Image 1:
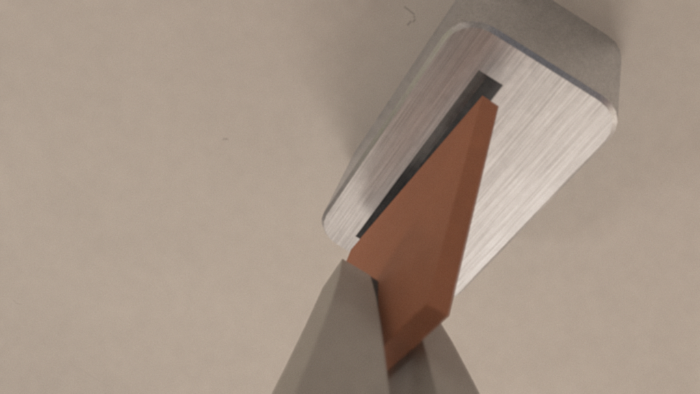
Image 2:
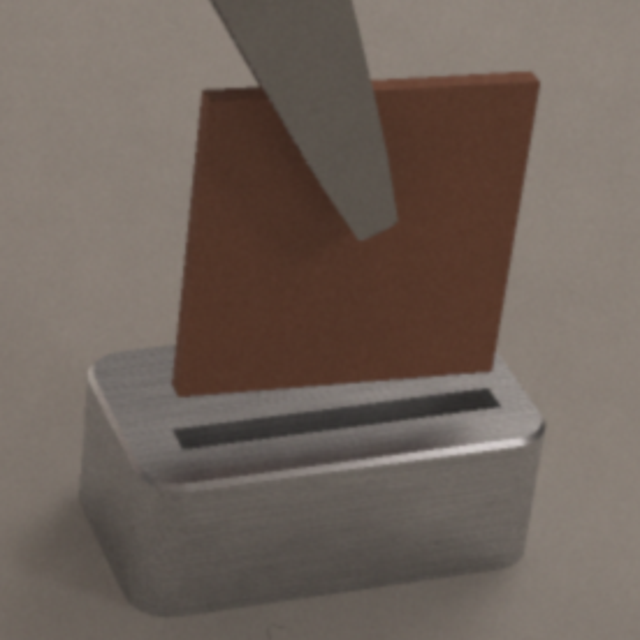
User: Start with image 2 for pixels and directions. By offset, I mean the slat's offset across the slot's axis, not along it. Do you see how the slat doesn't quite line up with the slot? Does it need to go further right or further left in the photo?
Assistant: It needs to go further right.
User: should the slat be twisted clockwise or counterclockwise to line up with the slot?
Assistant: counterclockwise
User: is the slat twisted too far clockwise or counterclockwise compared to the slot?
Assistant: clockwise
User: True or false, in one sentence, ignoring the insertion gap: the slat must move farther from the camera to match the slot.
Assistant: True, it must move farther from the camera.
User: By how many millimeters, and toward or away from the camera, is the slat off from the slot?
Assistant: 1 mm toward the camera.
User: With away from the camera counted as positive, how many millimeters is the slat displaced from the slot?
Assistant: -1 mm
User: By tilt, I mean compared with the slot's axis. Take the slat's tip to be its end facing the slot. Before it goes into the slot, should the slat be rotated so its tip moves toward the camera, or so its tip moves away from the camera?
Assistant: It should be rotated so its tip moves away from the camera.
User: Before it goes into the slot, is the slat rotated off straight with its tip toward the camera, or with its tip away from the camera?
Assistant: It's rotated with its tip toward the camera.
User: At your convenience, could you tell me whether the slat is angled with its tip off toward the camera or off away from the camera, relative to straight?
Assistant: Toward
